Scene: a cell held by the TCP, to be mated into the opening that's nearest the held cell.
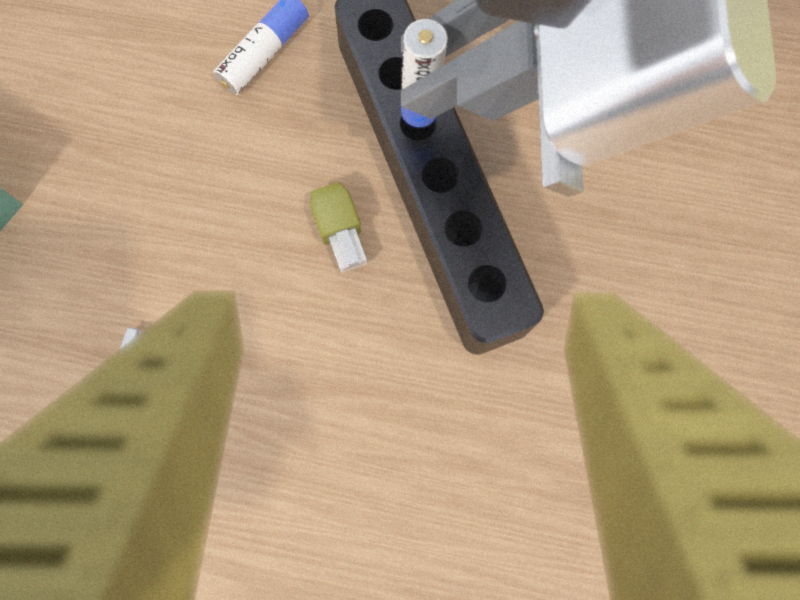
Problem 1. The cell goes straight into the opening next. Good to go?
Yes. It's lined up and straight, so push it straight in.
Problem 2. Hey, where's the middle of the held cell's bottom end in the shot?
(419, 110)
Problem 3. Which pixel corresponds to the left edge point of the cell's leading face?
(401, 109)
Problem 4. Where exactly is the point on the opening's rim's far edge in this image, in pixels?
(419, 106)
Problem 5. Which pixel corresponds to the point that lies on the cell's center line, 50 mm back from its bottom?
(425, 37)
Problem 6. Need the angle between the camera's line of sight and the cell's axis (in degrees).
28 deg
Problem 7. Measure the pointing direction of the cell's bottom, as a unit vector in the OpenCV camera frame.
[-0.01, 0.22, 0.98]
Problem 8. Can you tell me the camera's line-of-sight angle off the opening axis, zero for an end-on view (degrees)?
27 deg
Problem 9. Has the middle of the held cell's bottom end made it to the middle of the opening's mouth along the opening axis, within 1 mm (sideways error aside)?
no
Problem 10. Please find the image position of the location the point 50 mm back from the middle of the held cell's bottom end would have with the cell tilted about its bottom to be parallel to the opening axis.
(425, 38)
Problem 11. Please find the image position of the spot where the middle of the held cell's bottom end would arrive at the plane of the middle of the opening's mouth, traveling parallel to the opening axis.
(418, 123)
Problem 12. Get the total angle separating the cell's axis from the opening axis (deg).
0 deg
